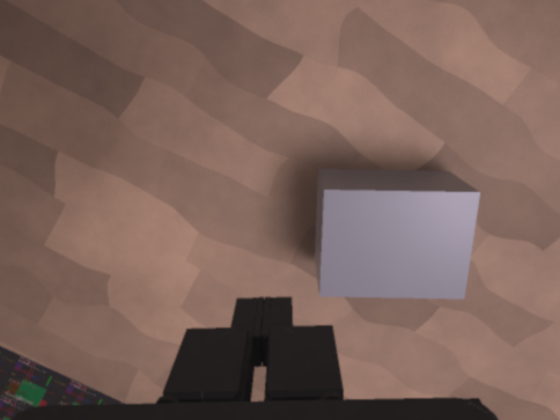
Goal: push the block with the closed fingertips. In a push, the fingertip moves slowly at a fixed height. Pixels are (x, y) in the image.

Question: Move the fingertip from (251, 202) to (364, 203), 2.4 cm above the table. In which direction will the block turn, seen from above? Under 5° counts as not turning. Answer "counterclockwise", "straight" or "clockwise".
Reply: clockwise
